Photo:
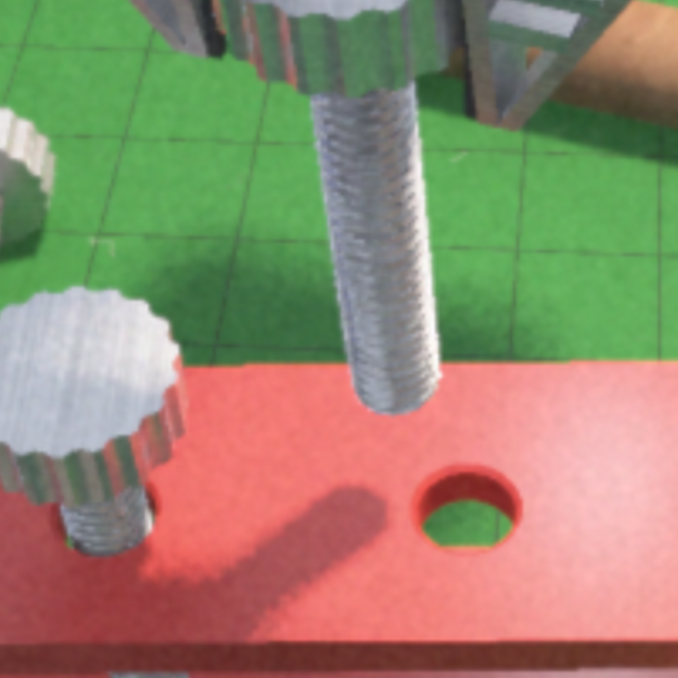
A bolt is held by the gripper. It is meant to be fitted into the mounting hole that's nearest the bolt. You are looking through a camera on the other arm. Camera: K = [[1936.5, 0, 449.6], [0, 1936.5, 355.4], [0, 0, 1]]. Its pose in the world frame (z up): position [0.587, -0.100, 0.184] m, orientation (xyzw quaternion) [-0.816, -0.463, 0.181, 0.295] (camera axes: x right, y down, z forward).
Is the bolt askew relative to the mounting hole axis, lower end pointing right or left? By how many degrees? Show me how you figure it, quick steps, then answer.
Lower end at [395, 384]
30 mm back along its center line: [368, 151]
If it were straight, that would be at [378, 136]
The difference has a component of 10.4 px left
At about 12.98 px/mm, that's 10.4 / 12.98 = 0.8 mm
Its rear end leans asin(0.8 / 30) = 2° that way, so its lower end points right
So: 2° right
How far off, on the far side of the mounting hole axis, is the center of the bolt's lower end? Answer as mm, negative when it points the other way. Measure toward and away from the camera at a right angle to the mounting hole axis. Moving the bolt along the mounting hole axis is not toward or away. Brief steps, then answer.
Lower end at [395, 384], mounting hole at [466, 508]
Gap along the axis ≈ 14.6 mm
Pushed straight in, it lands at [402, 482]
Its miss has a component of 28.8 px to the far side
Scale that way ≈ 8.55 px/mm
Offset = 28.8 / 8.55 = 3.4 mm
So: +3.4
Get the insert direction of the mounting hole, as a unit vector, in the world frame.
[0.00, 0.00, -1.00]
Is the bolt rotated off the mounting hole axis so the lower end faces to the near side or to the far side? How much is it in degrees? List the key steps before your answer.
If it were straight, the bolt would be seen about 40° from end-on
It's seen about 37° from end-on
Its rear end leans 40 - 37 = 3° to the near side, so its lower end points to the far side
So: 3° to the far side
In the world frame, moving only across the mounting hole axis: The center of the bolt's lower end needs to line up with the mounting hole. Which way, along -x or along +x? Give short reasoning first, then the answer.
Move right ≈ 5.9 mm, along [0.47, 0.88, 0.00]
Move to the far side ≈ -3.4 mm, along [-0.88, 0.47, 0.00]
x: 5.9 × 0.47 + -3.4 × -0.88 = 5.8 mm
So: +x
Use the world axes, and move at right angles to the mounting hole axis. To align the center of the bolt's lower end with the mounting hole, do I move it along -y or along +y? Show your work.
Move right ≈ 5.9 mm, along [0.47, 0.88, 0.00]
Move to the far side ≈ -3.4 mm, along [-0.88, 0.47, 0.00]
y: 5.9 × 0.88 + -3.4 × 0.47 = 3.6 mm
So: +y
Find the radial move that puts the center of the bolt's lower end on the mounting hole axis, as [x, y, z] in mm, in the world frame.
[5.7, 3.6, 0.0]
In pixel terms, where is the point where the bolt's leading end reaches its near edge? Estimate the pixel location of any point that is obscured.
[397, 419]
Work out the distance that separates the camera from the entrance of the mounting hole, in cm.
18.2 cm
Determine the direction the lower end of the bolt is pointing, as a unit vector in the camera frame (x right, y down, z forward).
[0.05, 0.61, 0.79]
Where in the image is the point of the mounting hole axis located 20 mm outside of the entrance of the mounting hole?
[462, 371]
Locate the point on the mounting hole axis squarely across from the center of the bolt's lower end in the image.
[463, 410]
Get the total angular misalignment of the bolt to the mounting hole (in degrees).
3
